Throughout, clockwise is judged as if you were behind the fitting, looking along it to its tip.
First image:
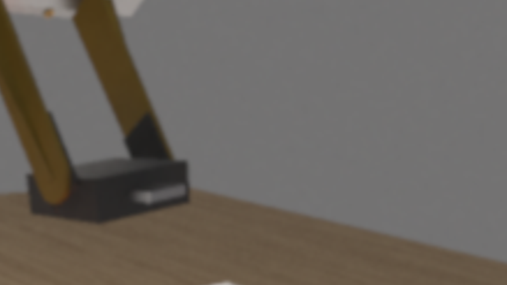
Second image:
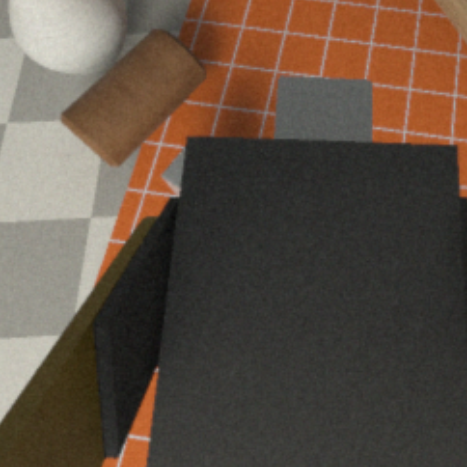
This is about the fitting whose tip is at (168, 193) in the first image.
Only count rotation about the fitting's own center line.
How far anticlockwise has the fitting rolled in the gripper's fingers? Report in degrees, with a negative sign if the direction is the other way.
-7
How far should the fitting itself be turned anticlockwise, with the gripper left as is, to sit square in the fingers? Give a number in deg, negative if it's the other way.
7
